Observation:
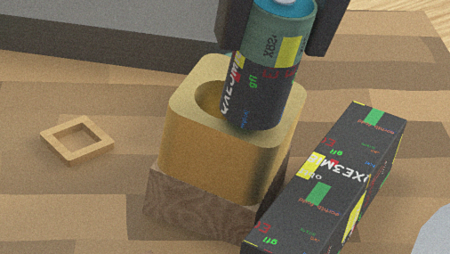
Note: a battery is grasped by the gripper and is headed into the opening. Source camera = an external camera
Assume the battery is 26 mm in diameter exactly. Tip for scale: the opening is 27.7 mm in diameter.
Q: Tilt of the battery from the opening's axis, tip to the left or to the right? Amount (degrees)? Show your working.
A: Tip at (250, 111)
30 mm back along its center line: (268, 47)
If it were straight, that would be at (268, 47)
The difference has a component of 0.0 px to the left
At about 2.64 px/mm, that's 0.0 / 2.64 = 0.0 mm
Its tail end leans asin(0.0 / 30) = 0° that way
So: 0°
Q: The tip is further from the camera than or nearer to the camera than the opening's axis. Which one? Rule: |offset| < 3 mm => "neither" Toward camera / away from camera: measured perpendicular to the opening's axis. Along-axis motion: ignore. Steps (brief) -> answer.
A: Tip at (250, 111), opening at (226, 100)
Gap along the axis ≈ 3.5 mm
Pushed straight in, it lands at (248, 117)
Its miss has a component of 11.5 px nearer to the camera
Scale that way ≈ 1.42 px/mm
Offset = 11.5 / 1.42 = 8.1 mm
So: nearer
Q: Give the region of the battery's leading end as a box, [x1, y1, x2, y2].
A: [219, 91, 281, 131]
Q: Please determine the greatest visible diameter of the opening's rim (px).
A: 66
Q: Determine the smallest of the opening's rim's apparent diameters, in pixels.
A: 38
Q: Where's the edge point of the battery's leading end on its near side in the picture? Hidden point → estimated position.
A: (245, 129)
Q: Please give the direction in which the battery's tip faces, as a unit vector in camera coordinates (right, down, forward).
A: [-0.15, 0.67, 0.72]
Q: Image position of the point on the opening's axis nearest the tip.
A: (228, 93)
